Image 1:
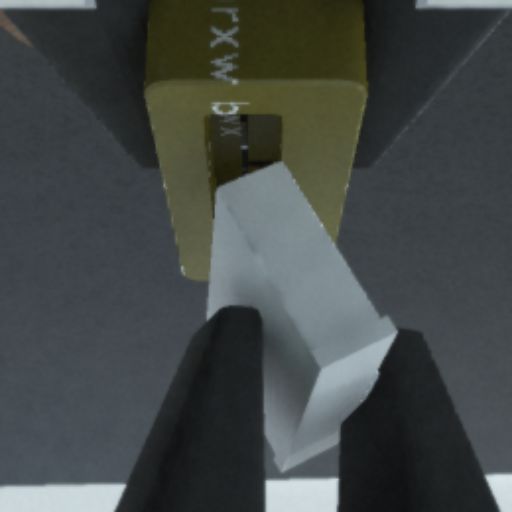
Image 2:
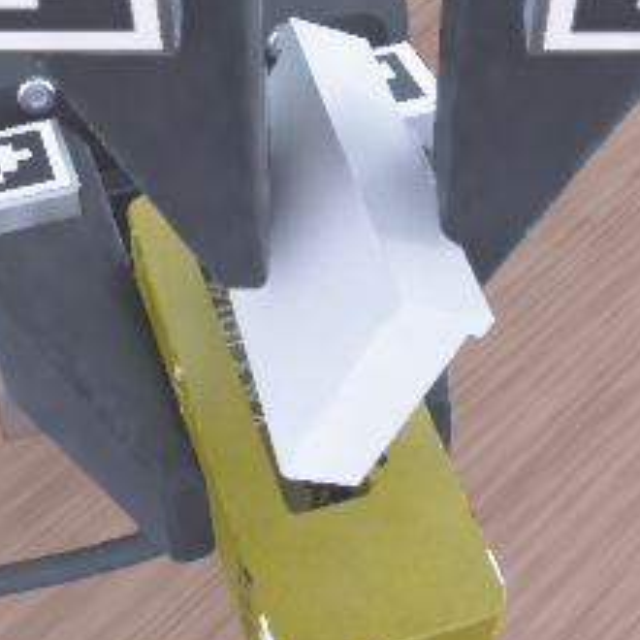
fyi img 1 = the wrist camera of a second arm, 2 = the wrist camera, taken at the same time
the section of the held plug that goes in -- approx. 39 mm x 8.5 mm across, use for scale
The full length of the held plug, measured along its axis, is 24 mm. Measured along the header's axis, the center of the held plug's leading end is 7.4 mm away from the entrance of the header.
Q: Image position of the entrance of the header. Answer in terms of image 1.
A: (244, 190)

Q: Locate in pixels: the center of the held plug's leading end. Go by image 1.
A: (239, 252)

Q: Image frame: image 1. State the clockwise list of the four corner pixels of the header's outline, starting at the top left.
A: (201, 114), (284, 114), (276, 245), (216, 245)

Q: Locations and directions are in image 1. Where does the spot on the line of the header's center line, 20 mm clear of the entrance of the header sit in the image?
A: (244, 341)

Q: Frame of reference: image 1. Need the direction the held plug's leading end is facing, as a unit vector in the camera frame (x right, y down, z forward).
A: [-0.47, -0.80, 0.39]

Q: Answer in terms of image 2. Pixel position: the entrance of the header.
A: (273, 351)

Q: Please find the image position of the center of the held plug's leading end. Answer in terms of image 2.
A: (274, 333)

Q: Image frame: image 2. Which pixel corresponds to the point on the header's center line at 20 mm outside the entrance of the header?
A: (271, 229)

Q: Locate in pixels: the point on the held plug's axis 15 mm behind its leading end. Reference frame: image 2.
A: (341, 225)

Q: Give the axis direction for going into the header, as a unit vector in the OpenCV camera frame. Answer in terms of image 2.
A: [-0.02, 0.57, 0.82]

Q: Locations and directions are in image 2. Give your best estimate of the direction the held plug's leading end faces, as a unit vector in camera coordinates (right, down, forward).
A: [-0.44, 0.67, 0.60]

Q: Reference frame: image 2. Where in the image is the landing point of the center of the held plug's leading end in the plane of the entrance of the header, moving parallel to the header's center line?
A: (275, 375)

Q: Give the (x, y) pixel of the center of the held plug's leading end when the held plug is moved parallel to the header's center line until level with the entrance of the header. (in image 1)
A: (239, 199)

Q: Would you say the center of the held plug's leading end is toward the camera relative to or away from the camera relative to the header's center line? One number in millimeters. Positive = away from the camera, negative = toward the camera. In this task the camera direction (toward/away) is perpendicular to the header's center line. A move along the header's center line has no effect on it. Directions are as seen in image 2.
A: -3

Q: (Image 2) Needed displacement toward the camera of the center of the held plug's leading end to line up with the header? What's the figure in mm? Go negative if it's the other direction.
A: -3

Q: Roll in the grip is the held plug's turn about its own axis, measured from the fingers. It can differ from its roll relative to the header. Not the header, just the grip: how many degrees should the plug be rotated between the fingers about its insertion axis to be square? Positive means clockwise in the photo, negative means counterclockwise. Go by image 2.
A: 16.9°

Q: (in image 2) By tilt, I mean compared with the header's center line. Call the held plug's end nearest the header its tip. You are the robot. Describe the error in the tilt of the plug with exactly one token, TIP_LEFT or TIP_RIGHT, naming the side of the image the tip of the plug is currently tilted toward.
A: TIP_LEFT

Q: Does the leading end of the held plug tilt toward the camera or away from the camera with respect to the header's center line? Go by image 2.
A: Toward

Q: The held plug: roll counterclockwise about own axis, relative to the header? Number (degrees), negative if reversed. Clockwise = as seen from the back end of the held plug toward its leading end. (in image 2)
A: -5.9
